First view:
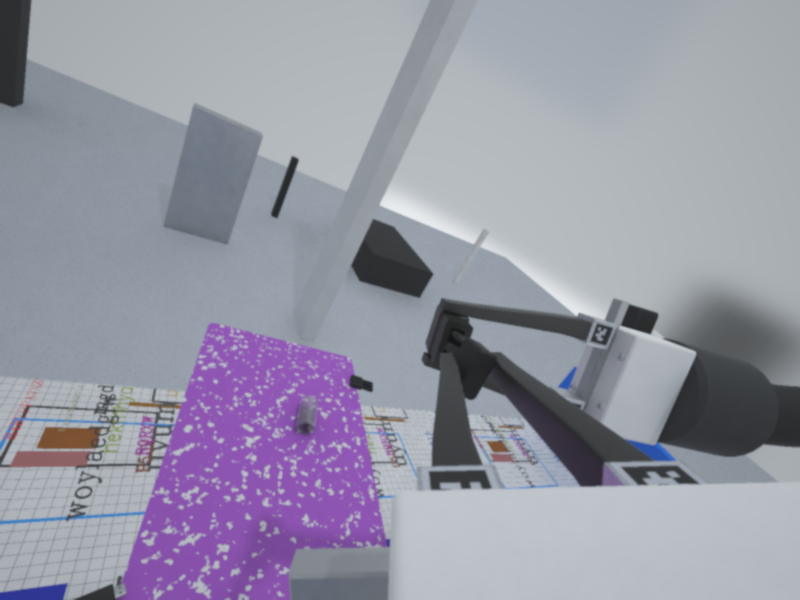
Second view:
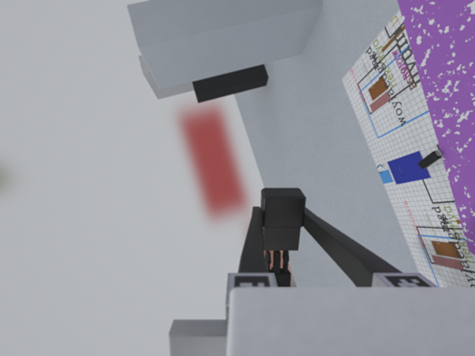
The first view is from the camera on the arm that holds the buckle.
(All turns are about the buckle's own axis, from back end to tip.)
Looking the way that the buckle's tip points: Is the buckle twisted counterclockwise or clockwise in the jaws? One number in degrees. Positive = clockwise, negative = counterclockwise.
29
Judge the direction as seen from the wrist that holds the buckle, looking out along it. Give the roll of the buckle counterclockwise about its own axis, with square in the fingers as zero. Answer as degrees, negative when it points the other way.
-29
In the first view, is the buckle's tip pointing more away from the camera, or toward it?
Away
